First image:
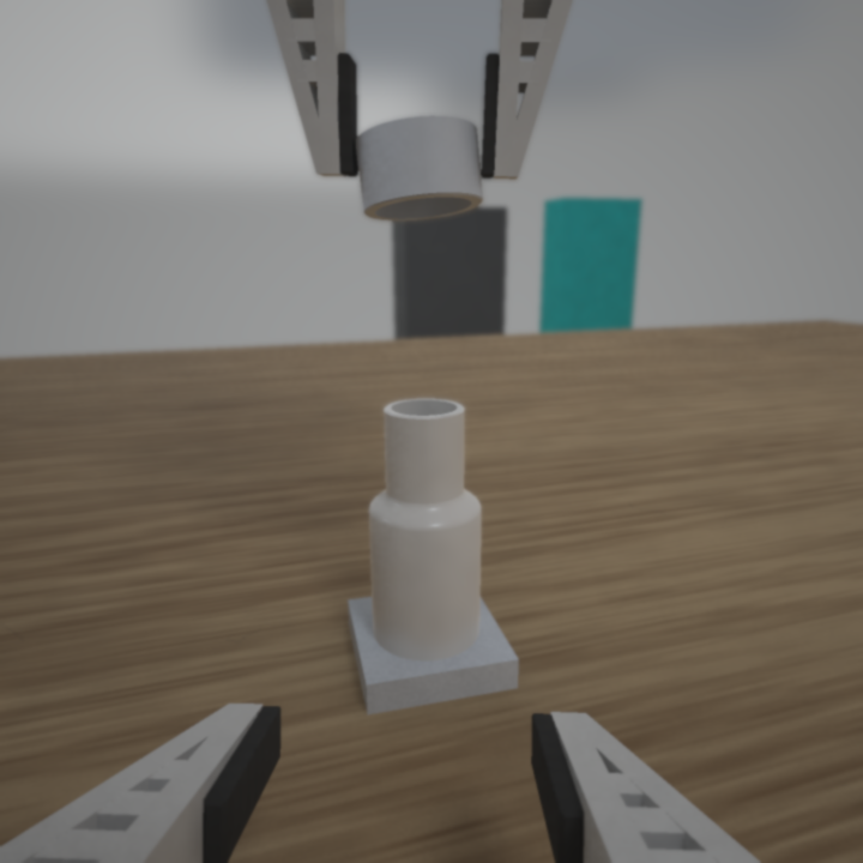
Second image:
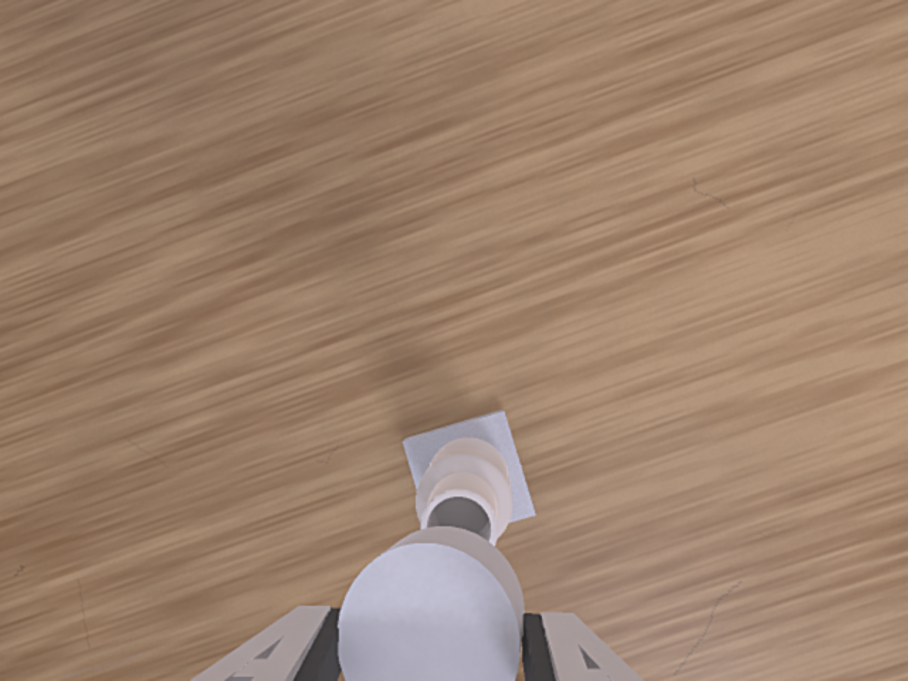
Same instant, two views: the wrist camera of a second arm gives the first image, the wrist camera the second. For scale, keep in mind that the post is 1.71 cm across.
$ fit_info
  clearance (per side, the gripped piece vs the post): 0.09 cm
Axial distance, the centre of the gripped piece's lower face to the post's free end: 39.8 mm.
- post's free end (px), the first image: (424, 407)
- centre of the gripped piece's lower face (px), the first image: (423, 208)
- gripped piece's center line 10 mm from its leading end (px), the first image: (418, 155)
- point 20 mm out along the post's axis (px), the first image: (423, 311)
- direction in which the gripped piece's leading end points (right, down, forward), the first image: [0.10, 0.99, 0.14]
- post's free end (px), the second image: (458, 529)
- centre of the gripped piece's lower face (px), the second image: (445, 608)
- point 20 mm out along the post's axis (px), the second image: (452, 561)
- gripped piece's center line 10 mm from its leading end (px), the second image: (431, 631)
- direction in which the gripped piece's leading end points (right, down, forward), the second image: [0.16, 0.15, 0.98]
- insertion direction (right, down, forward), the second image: [0.06, 0.03, 1.00]
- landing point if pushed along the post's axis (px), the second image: (459, 528)
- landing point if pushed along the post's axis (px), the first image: (425, 407)

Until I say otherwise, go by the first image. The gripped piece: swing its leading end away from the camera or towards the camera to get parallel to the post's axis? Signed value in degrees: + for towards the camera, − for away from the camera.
-7

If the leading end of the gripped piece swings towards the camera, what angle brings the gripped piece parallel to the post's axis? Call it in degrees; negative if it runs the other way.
-7

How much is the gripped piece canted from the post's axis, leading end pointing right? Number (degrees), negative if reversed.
5

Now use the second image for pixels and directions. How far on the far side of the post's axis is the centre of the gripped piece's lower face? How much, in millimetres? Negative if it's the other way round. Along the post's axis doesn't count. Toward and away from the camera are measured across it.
0

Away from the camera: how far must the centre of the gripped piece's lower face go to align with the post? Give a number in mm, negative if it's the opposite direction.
0
